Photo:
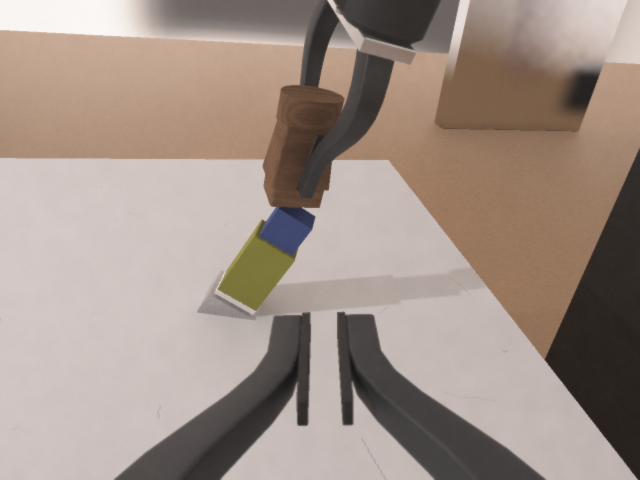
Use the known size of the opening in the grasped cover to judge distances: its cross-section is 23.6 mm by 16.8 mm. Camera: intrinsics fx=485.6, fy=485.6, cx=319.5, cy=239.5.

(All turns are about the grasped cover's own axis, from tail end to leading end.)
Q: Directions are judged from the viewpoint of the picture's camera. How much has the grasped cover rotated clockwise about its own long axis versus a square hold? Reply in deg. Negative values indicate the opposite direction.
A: -2
